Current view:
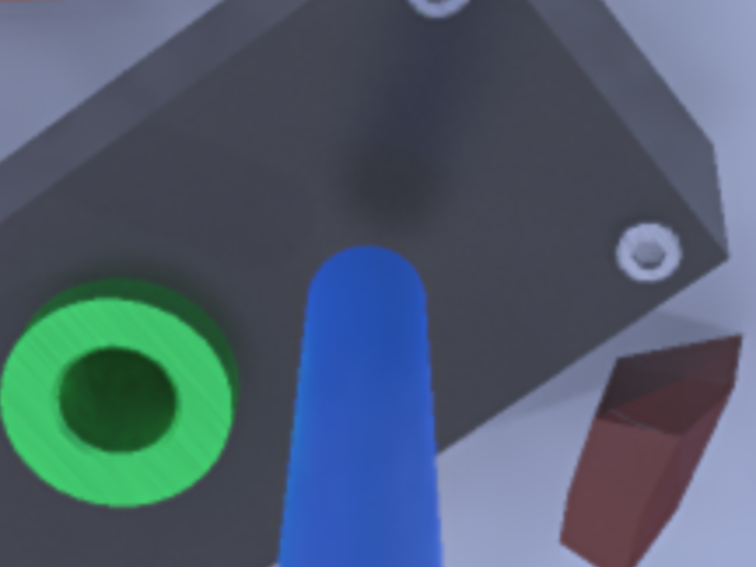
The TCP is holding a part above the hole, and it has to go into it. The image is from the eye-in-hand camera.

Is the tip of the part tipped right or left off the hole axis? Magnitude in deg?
Left, 2°

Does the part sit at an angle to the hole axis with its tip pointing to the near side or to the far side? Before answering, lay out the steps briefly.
If it were straight, the part would be seen about 25° from end-on
It's seen about 16° from end-on
Its back end leans 25 - 16 = 9° to the near side, so its tip points to the far side
So: Far side

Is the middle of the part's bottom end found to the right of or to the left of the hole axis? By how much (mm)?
Right, 18.4 mm

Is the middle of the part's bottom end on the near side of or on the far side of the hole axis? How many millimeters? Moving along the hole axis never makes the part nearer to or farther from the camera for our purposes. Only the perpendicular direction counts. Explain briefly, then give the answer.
Tip at (366, 302), hole at (116, 404)
Gap along the axis ≈ 8.9 mm
Pushed straight in, it lands at (375, 262)
Its miss has a component of 210.9 px to the near side
Scale that way ≈ 9.84 px/mm
Offset = 210.9 / 9.84 = 21.4 mm
So: Near side, 21.4 mm

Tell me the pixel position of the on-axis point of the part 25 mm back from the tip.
(364, 389)

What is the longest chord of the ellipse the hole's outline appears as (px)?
119 px

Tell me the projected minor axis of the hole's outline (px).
104 px

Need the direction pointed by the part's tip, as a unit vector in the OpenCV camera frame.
[-0.13, -0.18, 0.98]

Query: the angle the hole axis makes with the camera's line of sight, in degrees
29°
